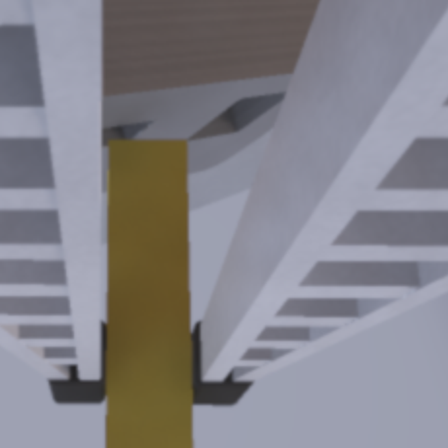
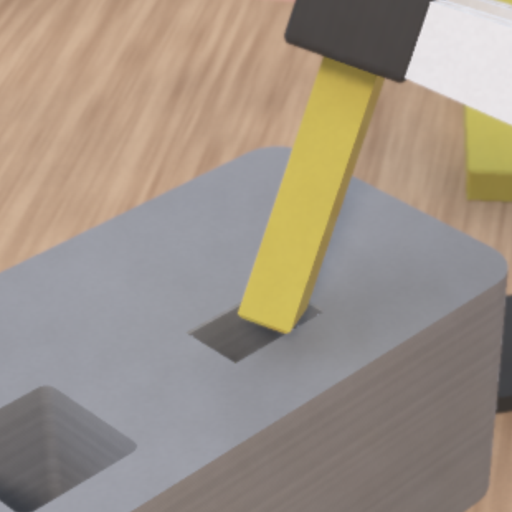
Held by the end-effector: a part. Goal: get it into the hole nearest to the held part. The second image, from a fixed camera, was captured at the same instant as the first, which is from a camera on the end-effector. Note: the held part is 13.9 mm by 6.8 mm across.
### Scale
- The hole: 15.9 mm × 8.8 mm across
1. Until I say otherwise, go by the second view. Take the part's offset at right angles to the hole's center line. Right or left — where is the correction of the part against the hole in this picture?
Left
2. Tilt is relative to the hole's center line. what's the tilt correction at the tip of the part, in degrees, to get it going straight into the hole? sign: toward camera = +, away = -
-19°
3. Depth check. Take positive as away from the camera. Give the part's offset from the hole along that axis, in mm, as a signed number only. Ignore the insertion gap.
-6
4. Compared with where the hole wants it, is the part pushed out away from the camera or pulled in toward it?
Pulled in
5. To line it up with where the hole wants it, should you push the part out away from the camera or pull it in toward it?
Push out
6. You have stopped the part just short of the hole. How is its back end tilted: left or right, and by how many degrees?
Right, 18°
